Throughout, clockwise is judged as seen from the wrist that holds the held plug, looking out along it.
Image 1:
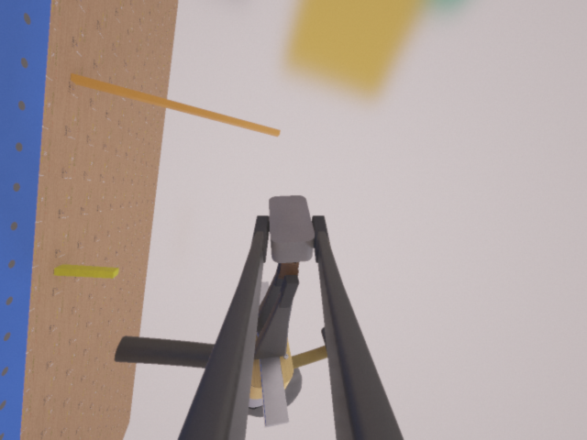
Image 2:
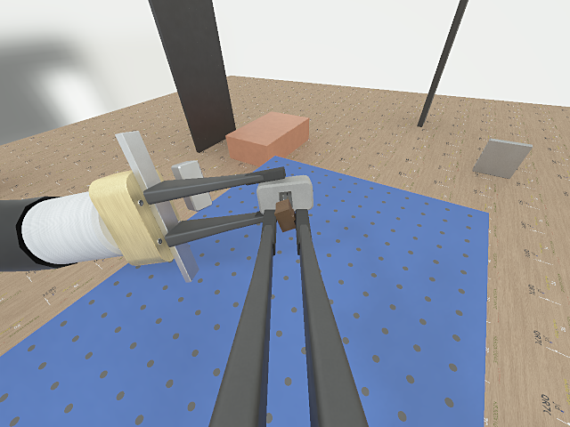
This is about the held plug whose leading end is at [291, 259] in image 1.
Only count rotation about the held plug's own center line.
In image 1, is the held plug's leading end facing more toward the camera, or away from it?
Toward

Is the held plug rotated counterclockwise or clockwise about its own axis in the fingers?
Counterclockwise
